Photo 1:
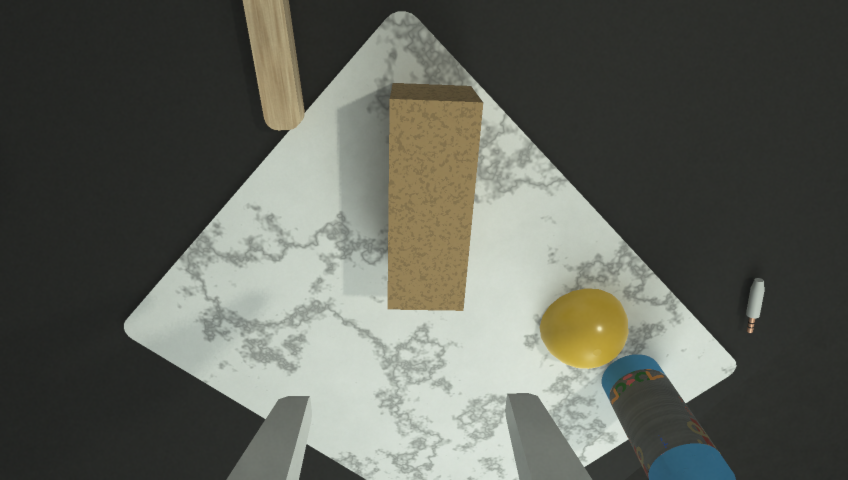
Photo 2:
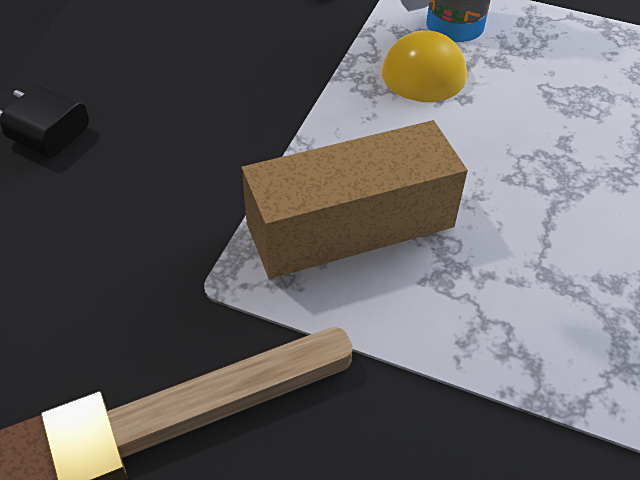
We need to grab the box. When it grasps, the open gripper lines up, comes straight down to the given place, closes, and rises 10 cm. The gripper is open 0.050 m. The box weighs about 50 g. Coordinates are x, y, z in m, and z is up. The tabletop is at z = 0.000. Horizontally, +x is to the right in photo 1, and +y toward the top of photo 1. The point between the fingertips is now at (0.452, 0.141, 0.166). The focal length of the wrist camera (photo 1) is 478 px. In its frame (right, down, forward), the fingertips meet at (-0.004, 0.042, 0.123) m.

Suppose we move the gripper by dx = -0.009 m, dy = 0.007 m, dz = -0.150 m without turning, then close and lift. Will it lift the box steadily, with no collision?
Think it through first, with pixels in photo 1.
Open fingertips: (343, 180) and (438, 180)
Their height above the table: 0.016 m
Way in: a finger hits the box at (442, 195).
Answer: No

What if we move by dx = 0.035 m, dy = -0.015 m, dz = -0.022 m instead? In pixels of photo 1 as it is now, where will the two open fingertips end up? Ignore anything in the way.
(442, 384) and (600, 382)

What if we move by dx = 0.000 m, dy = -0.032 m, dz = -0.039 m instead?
(341, 390) and (480, 388)

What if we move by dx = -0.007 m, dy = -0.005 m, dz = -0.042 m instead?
(314, 321) and (462, 320)

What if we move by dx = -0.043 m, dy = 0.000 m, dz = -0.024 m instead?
(178, 348) and (347, 346)

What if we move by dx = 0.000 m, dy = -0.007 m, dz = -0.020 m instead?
(325, 370) and (492, 368)

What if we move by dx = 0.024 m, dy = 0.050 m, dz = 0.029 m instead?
(395, 304) and (712, 302)

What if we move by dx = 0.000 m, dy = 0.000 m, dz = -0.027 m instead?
(326, 338) and (489, 337)

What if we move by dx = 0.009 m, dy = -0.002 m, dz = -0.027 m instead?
(357, 342) and (519, 340)
